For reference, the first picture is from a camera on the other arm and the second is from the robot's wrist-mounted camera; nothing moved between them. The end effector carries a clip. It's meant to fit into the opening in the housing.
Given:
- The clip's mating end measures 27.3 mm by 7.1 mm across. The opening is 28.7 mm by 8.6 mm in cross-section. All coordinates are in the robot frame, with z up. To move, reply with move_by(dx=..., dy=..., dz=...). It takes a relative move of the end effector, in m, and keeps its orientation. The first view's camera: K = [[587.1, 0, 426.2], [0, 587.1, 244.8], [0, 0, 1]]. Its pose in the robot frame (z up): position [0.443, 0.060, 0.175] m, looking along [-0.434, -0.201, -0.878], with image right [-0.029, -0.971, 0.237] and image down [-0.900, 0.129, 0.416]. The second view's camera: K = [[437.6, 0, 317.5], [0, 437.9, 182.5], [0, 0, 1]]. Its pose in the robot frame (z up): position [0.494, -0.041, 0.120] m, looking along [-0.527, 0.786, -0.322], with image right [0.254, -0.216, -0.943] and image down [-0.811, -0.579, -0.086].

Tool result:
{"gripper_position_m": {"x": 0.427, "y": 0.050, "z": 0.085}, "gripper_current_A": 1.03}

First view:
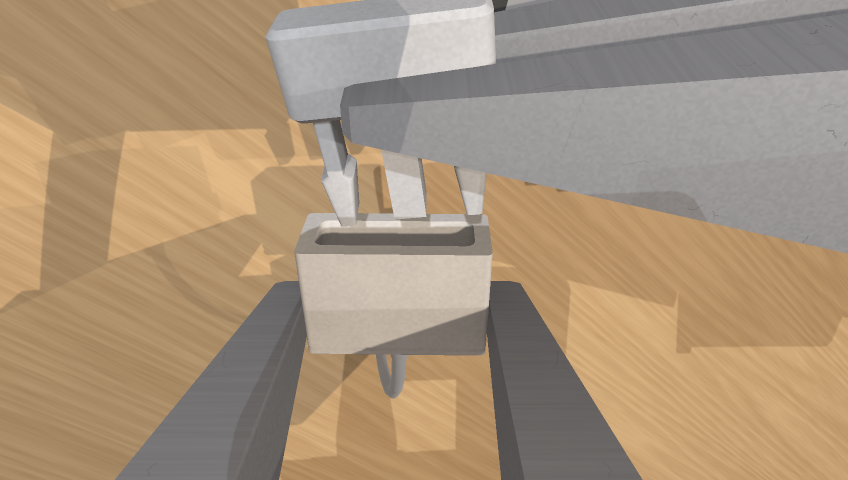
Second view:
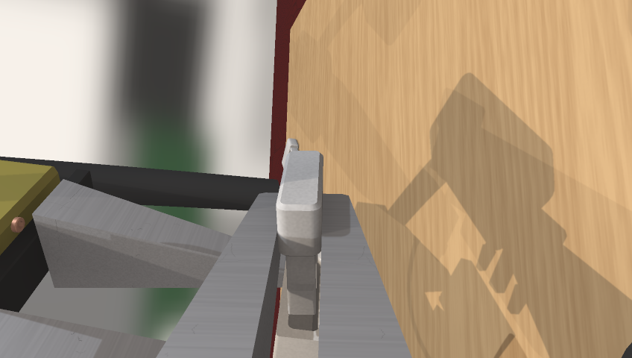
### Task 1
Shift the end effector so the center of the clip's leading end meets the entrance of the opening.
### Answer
move_by(dx=-0.006, dy=0.003, dz=-0.002)
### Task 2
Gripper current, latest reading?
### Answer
1.03 A
